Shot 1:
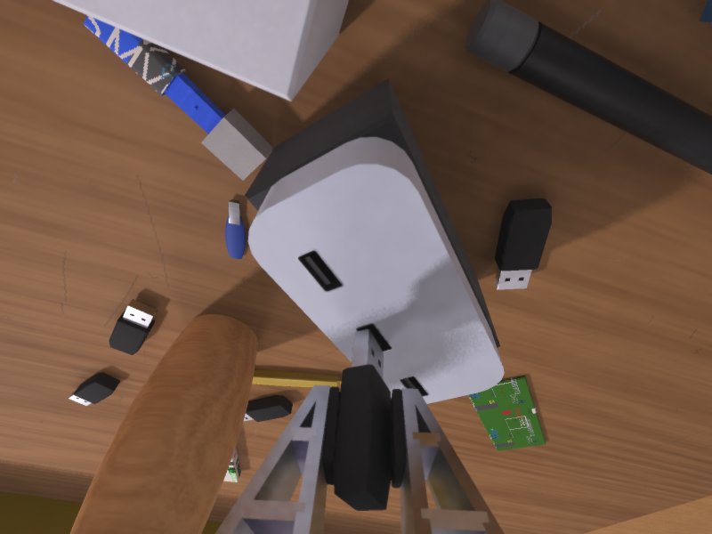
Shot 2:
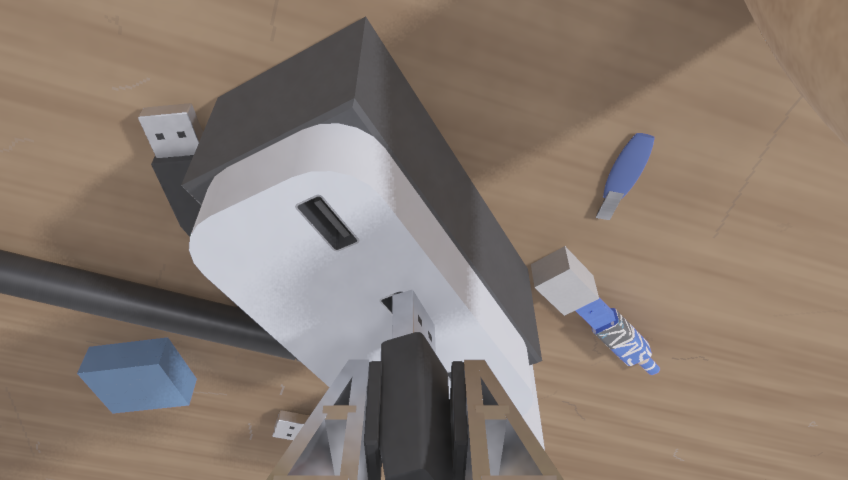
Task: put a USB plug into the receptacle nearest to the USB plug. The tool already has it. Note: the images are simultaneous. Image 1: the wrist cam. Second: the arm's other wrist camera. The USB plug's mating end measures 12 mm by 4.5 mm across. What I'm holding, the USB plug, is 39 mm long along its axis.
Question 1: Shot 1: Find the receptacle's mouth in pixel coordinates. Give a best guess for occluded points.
(375, 338)
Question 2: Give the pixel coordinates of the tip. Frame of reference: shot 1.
(369, 342)
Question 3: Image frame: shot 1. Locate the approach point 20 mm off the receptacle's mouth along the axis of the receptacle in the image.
(374, 406)
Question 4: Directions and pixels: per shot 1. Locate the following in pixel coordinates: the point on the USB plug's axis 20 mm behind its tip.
(365, 410)
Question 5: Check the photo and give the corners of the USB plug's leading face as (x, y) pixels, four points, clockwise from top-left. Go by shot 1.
(354, 331), (369, 328), (383, 353), (369, 355)
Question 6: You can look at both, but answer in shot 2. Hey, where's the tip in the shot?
(413, 310)
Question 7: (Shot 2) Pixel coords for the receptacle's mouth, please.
(406, 313)
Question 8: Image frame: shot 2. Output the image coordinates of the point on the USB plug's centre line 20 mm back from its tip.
(415, 392)
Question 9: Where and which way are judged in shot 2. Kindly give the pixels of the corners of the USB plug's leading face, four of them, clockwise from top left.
(391, 294), (412, 288), (435, 324), (415, 330)
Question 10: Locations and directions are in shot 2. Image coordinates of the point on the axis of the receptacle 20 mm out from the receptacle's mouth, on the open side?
(404, 396)
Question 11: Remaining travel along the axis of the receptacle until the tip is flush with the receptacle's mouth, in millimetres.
0 mm
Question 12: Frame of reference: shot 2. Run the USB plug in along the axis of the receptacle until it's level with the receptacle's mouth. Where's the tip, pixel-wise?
(413, 309)
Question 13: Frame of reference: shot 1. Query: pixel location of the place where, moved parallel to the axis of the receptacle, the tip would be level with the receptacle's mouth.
(369, 341)
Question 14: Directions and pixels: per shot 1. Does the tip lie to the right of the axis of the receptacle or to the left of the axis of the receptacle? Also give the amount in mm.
2 mm left
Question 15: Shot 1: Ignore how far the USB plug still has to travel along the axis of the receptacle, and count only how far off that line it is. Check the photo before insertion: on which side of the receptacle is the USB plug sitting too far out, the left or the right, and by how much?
The left, 2 mm
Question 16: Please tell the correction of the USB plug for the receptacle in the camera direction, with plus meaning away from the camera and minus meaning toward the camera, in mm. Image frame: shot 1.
-1 mm
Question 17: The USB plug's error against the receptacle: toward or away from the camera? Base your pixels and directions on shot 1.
Away
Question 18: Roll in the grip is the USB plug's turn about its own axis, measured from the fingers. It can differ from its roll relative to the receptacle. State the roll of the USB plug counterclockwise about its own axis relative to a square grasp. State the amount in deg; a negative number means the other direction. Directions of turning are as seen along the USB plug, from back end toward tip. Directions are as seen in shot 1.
22
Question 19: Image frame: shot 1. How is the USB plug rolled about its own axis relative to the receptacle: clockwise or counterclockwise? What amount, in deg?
7 deg clockwise
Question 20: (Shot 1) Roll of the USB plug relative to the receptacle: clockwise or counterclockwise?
clockwise
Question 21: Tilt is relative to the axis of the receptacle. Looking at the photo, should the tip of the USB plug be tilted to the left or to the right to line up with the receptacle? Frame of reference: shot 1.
To the left.
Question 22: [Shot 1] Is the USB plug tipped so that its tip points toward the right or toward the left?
Its tip points toward the right.
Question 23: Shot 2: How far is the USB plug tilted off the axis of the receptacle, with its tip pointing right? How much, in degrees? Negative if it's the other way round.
-2
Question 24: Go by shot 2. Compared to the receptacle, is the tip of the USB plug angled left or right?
Left.
